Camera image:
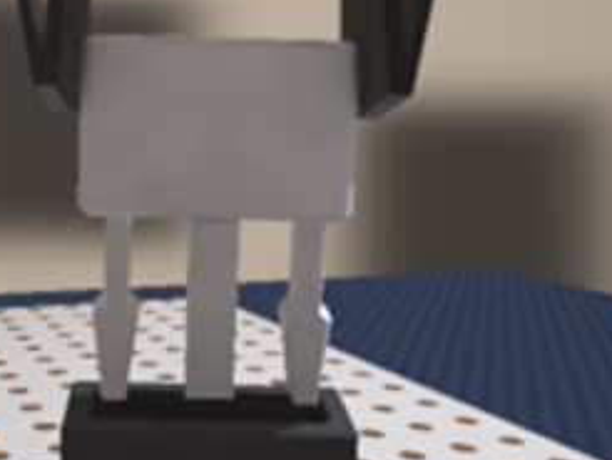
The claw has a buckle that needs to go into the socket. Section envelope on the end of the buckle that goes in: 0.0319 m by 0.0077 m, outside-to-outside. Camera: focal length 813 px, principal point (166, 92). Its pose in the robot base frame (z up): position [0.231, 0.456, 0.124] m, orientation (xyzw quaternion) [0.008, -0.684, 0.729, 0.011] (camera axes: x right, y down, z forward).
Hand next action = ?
It's lined up and straight, so slide it straight in.
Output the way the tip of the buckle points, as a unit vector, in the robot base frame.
[0.00, -0.14, -0.99]
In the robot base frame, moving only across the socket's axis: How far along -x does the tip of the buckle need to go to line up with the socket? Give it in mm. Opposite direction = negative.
0.0
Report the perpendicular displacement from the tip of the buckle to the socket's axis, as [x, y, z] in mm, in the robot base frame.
[0.0, 0.0, 0.0]
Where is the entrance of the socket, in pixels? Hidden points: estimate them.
(207, 405)
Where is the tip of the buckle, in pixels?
(207, 388)
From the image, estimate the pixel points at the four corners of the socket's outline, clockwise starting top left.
(90, 388), (320, 393), (333, 423), (84, 417)
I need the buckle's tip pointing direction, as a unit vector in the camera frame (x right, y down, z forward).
[-0.03, 1.00, 0.08]
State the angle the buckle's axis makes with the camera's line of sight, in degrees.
65
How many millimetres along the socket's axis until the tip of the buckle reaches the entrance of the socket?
2.4 mm
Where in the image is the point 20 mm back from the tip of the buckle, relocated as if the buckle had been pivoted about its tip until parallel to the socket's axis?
(212, 245)
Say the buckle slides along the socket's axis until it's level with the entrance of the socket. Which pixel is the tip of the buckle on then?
(207, 405)
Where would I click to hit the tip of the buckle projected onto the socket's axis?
(207, 388)
